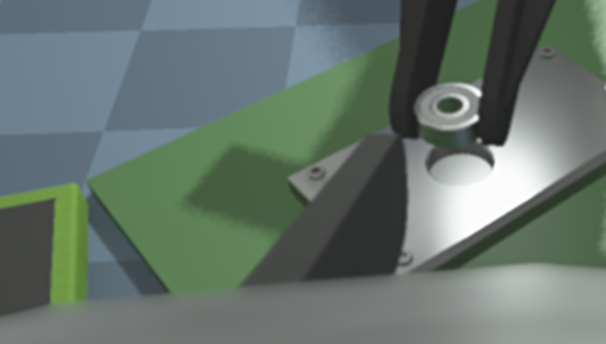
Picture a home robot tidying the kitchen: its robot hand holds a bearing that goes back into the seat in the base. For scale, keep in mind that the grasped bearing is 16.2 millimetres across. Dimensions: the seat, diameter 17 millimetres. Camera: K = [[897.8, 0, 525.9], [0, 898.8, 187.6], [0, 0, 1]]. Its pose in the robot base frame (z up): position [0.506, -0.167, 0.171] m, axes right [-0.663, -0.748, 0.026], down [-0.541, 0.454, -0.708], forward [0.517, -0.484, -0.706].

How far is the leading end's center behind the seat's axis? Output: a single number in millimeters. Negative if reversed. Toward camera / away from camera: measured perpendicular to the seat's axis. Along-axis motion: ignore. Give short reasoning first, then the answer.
Leading end at (452, 123), seat at (460, 161)
Gap along the axis ≈ 26.6 mm
Pushed straight in, it lands at (455, 206)
Its miss has a component of 44.4 px toward the viewer
Scale that way ≈ 2.8 px/mm
Offset = 44.4 / 2.8 = 15.9 mm
=> -15.9
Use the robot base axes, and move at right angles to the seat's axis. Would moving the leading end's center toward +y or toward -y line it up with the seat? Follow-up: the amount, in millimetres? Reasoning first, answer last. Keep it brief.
Move to the right ≈ 1.7 mm, along [-0.60, -0.80, 0.00]
Move away from the viewer ≈ 15.9 mm, along [0.80, -0.60, 0.00]
y: 1.7 × -0.8 + 15.9 × -0.6 = -10.9 mm
=> 10.9 mm -y
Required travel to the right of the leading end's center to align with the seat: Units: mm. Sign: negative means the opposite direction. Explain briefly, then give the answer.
Leading end at (452, 123), seat at (460, 161)
Gap along the axis ≈ 26.6 mm
Pushed straight in, it lands at (455, 206)
Its miss has a component of 6.7 px to the left
Scale that way ≈ 3.99 px/mm
Offset = 6.7 / 3.99 = 1.7 mm
=> +1.7
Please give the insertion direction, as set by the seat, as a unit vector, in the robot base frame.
[0.00, 0.00, -1.00]
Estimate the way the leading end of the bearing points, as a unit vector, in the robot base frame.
[-0.03, -0.03, -1.00]
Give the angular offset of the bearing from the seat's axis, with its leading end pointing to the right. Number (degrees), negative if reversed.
+2
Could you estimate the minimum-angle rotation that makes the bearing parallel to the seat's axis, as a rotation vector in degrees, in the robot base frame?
[2, -2, 0]
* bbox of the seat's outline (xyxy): [427, 139, 493, 184]
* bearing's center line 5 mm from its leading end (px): (450, 106)
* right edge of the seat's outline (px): (493, 160)
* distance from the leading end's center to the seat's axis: 16.0 mm
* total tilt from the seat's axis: 2 degrees
